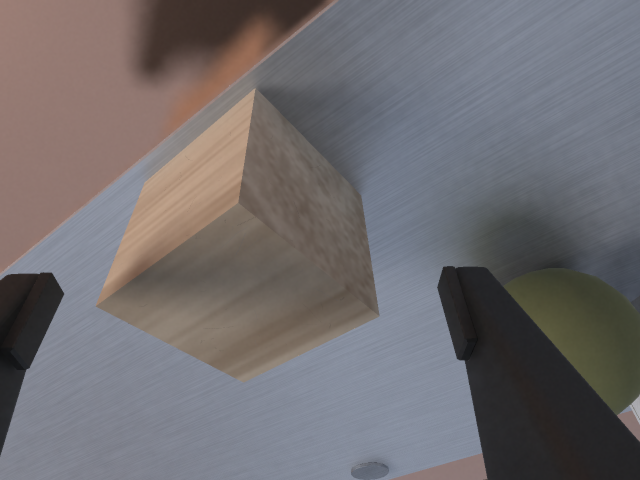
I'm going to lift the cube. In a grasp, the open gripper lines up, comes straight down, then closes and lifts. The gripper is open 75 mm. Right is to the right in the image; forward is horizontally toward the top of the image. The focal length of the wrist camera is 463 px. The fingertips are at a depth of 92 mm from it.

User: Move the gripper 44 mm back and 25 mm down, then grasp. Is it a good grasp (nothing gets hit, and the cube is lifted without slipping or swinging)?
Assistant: No.

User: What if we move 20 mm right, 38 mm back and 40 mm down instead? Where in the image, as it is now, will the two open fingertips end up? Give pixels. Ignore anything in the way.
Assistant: [218, 262] and [453, 259]

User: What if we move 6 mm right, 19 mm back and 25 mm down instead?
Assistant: [147, 256] and [430, 252]

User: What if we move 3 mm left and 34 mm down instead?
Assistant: [96, 178] and [396, 175]

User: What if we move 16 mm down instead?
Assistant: [86, 226] and [424, 222]

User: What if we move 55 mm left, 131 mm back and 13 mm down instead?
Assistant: [61, 470] and [244, 465]

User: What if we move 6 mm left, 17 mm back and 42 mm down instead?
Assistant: [115, 209] and [376, 206]
